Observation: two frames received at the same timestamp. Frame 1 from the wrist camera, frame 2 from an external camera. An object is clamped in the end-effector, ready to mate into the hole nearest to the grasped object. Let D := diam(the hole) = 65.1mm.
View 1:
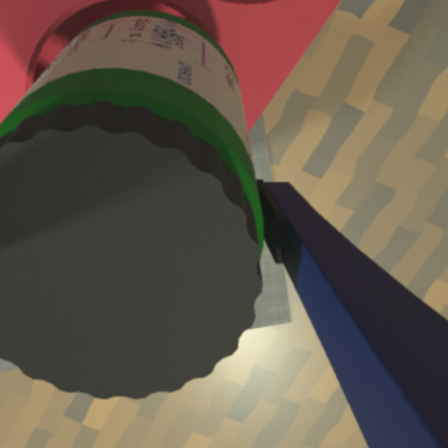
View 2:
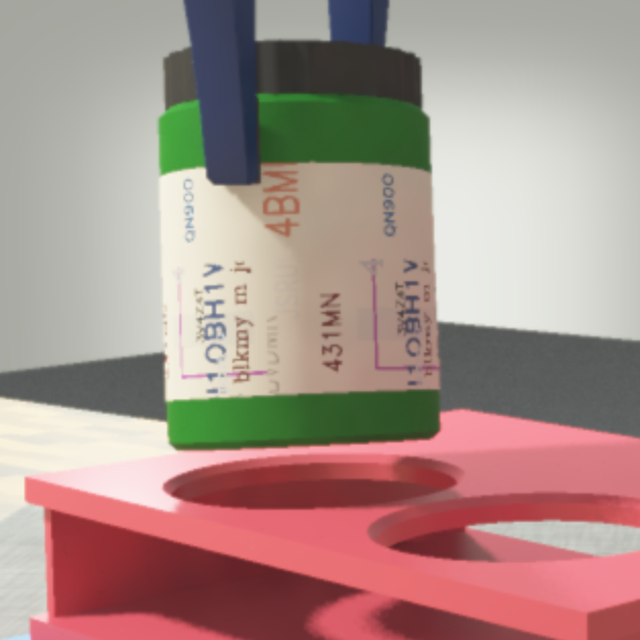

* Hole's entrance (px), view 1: (126, 95)
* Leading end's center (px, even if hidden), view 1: (143, 102)
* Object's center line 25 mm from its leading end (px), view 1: (135, 133)
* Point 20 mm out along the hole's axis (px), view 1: (128, 112)
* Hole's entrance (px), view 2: (316, 479)
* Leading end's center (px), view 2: (307, 445)
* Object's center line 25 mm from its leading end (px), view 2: (303, 338)
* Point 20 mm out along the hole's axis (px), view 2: (314, 395)
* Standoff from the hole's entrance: 9.1 mm
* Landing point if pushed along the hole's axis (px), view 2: (307, 483)
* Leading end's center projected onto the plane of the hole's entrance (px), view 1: (142, 95)
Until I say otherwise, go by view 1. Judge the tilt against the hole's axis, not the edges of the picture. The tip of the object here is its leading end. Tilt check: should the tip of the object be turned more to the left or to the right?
left
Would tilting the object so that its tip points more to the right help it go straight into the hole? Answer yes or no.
no
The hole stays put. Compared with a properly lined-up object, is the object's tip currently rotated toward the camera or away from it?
The tip is rotated 3° toward the camera.
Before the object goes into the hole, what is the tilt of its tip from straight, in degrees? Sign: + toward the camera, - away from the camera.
+3°
